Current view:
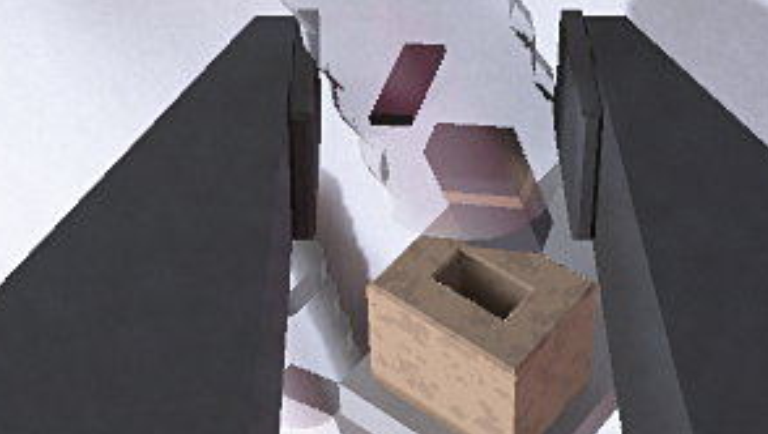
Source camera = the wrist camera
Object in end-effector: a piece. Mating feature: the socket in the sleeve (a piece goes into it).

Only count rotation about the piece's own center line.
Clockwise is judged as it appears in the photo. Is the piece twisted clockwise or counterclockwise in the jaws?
clockwise
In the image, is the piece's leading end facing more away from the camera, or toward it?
away
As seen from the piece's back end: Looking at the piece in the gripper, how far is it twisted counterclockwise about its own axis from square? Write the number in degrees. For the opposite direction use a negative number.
-22
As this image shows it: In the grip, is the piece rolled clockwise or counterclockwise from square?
clockwise
